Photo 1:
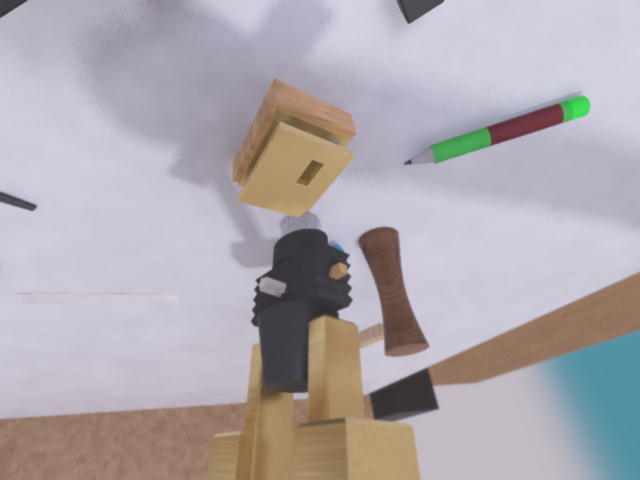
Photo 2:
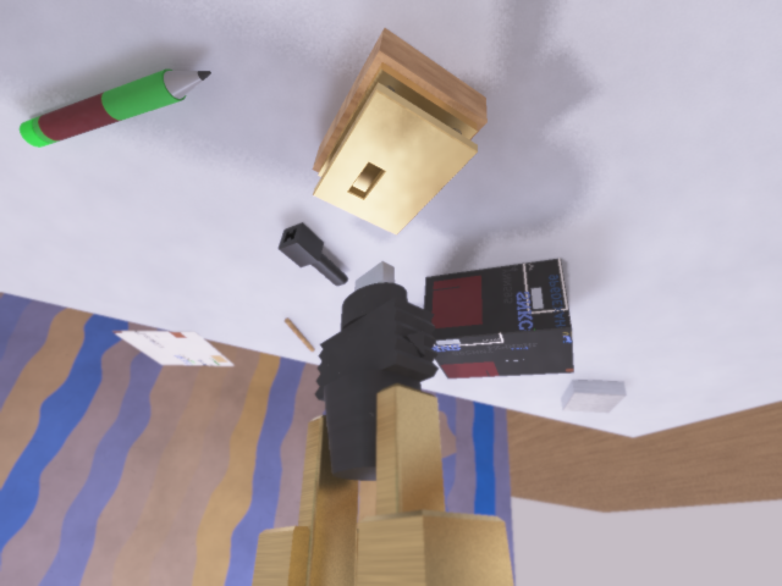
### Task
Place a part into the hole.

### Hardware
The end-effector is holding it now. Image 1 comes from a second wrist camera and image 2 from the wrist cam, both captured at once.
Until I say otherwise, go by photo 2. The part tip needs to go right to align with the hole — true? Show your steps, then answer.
Tip at (374, 273), hole at (366, 181)
Gap along the axis ≈ 33.7 mm
Pushed straight in, it lands at (385, 200)
Its miss has a component of 21.8 px right
Scale that way ≈ 2.73 px/mm
Offset = 21.8 / 2.73 = 8.0 mm
Final answer: no

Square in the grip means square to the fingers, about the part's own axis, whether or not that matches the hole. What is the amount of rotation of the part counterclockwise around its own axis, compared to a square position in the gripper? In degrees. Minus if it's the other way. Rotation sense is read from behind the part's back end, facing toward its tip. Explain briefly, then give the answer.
Across its tip, its midline runs from (368, 270) to (379, 276)
Square in the fingers, that would run from (368, 270) to (379, 276)
So it's rolled about 0°
Final answer: 0

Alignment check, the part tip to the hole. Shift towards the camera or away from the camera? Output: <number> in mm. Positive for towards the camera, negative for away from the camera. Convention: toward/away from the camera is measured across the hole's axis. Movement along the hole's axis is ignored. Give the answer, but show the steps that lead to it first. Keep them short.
Photo 2: tip at (374, 273), hole at (366, 181)
Photo 1: tip at (300, 221), hole at (309, 174)
Let g be the gap along the axis, d the offset away from photo 2's camera, and s the offset to the right in photo 2
s ≈ 8.0 mm
In photo 2 it looks 28.1 mm out along the axis: 0.68 g + 0.73 d - 0.03 s = 28.1
In photo 1 it looks 17.8 mm out along the axis: 0.72 g - 0.68 d - 0.16 s = 17.8
Solving: g = 33.6 mm, d = 7.5 mm
Final answer: 7.5

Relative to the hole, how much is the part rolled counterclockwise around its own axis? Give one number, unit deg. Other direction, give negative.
-10

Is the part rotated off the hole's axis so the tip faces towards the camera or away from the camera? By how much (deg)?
away, 1°
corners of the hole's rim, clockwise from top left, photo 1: (312, 160), (324, 164), (307, 186), (296, 183)
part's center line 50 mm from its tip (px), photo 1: (297, 347)
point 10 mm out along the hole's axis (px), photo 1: (312, 190)
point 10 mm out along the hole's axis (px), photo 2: (362, 201)
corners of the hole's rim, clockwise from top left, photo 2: (368, 162), (384, 171), (363, 199), (348, 191)
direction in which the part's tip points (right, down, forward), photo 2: [-0.01, -0.84, 0.55]
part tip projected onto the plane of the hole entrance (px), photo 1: (294, 162)

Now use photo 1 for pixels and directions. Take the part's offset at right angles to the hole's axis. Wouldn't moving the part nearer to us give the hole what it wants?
No

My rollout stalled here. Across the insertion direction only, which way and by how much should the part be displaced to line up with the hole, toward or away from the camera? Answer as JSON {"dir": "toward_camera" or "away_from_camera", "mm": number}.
{"dir": "away_from_camera", "mm": 9.0}
